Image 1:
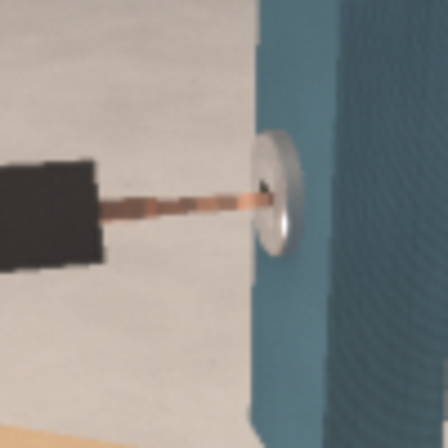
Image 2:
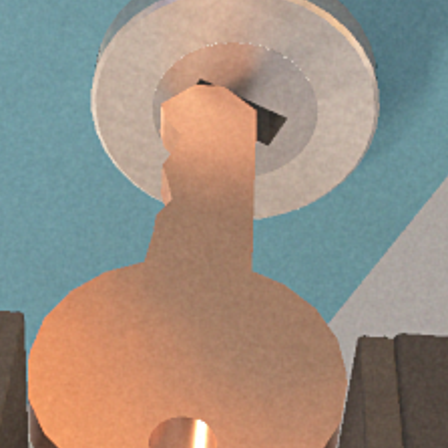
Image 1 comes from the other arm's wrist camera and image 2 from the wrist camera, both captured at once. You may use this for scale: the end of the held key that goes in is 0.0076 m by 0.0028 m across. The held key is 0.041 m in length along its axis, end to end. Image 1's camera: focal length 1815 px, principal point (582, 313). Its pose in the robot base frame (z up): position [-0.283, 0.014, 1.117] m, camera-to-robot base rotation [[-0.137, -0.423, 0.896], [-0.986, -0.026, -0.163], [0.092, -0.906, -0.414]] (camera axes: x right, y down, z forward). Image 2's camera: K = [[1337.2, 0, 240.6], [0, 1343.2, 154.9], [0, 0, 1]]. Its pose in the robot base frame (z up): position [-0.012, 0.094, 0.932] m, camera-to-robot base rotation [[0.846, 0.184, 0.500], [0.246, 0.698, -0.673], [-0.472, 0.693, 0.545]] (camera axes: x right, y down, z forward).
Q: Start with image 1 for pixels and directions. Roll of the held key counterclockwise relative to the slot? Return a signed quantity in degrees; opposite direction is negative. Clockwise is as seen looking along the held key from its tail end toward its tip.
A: 24

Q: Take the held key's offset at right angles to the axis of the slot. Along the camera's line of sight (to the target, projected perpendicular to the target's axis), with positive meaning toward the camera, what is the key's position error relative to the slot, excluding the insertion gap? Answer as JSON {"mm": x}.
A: {"mm": 2.2}

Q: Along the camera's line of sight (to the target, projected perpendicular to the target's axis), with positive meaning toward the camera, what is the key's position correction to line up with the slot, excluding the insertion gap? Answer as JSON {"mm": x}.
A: {"mm": -2.2}

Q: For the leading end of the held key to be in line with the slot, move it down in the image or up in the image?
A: Up

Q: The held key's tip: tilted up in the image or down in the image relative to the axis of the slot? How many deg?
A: 0 degrees
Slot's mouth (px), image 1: (266, 194)
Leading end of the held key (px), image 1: (269, 199)
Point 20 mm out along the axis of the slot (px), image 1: (161, 202)
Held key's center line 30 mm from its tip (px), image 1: (108, 211)
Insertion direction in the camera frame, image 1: [0.90, -0.10, 0.43]
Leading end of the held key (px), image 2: (209, 99)
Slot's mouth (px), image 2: (234, 112)
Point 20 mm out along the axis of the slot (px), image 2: (227, 279)
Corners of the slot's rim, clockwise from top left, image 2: (200, 78), (287, 117), (268, 145), (181, 107)
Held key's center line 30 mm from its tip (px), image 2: (188, 374)
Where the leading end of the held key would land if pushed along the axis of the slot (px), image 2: (209, 98)
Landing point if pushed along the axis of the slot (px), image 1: (270, 199)
